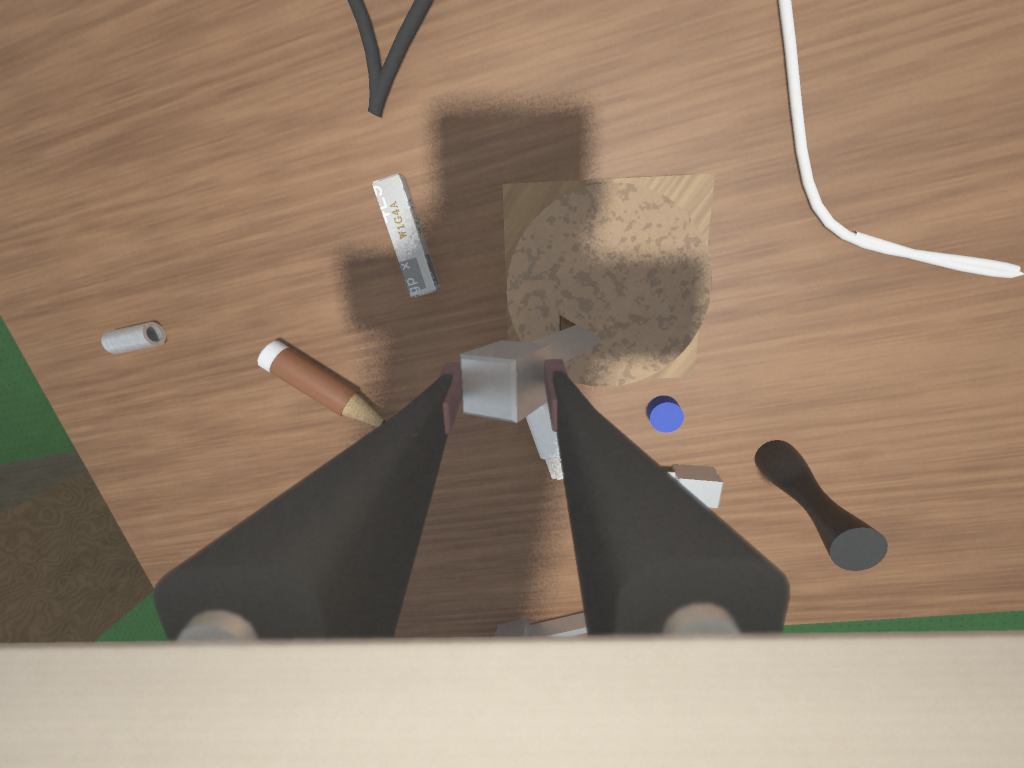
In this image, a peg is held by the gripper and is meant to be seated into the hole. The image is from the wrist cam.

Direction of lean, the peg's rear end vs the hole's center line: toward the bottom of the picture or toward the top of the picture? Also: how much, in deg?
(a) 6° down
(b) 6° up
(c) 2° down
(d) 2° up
d
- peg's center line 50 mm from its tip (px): [534, 365]
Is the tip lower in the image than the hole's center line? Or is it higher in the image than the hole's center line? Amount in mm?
lower, 2 mm
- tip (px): [586, 339]
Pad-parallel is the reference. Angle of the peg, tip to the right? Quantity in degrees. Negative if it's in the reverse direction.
27
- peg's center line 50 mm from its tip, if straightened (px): [591, 376]
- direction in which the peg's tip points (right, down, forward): [0.47, -0.25, 0.85]
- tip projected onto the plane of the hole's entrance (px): [585, 335]
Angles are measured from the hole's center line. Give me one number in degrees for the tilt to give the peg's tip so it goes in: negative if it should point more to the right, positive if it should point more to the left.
+21°
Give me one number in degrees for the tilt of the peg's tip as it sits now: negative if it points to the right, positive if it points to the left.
-21°
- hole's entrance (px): [568, 330]
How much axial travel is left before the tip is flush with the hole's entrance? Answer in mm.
Hard to tell when looking along the axis: roughly 0 to 14 mm. A look from the side would settle it.
